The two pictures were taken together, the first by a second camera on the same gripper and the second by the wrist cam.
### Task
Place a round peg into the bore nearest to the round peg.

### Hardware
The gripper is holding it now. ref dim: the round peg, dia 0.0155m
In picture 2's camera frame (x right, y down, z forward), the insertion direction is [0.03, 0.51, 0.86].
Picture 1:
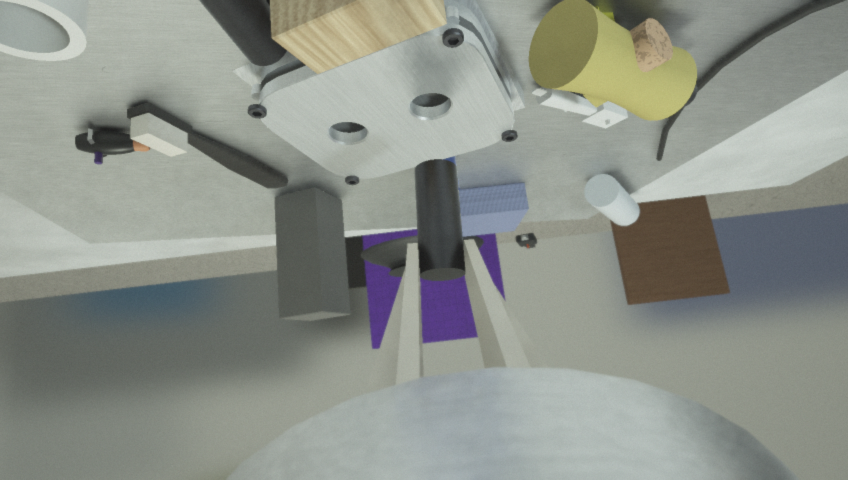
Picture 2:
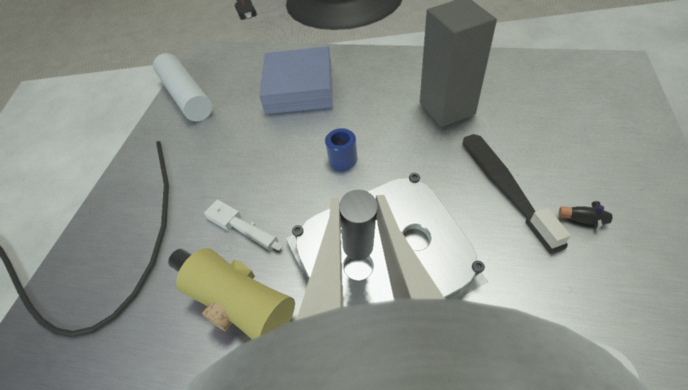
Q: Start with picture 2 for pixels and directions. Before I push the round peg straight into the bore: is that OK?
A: Yes. It's lined up and straight, so slide it straight in.
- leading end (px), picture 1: (435, 169)
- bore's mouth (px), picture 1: (430, 107)
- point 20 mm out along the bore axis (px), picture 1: (434, 152)
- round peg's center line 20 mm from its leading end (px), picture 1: (438, 220)
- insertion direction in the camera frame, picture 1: [-0.06, -0.94, 0.35]
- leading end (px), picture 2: (358, 245)
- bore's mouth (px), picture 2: (358, 265)
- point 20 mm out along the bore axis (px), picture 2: (358, 251)
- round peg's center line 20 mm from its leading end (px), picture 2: (358, 227)
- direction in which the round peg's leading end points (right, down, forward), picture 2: [0.03, 0.52, 0.86]
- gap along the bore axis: 27.0 mm
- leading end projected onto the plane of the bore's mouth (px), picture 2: (358, 265)
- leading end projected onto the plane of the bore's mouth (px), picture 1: (430, 107)
